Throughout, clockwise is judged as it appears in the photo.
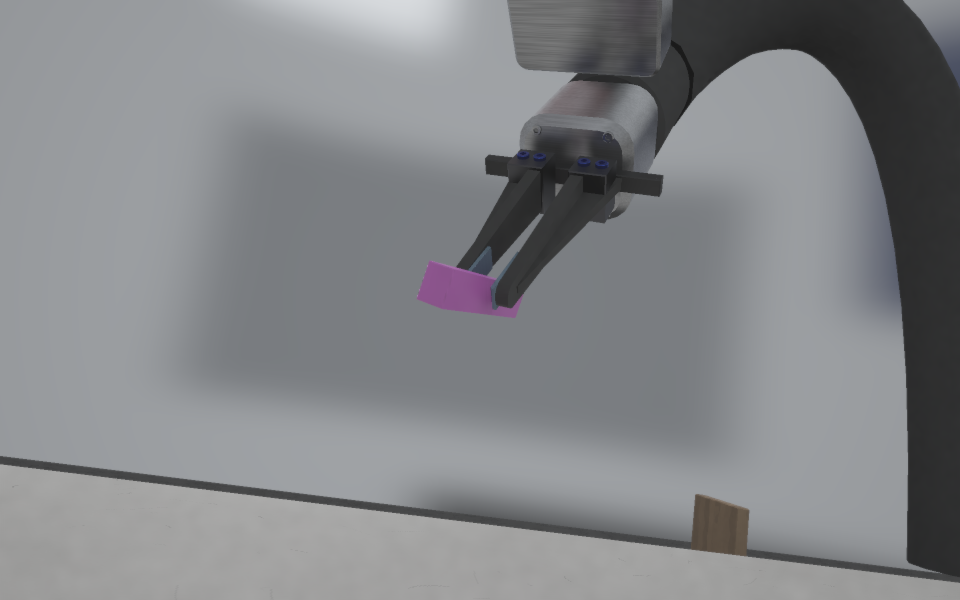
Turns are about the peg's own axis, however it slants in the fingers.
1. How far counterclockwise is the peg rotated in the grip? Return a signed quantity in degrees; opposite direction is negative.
-8
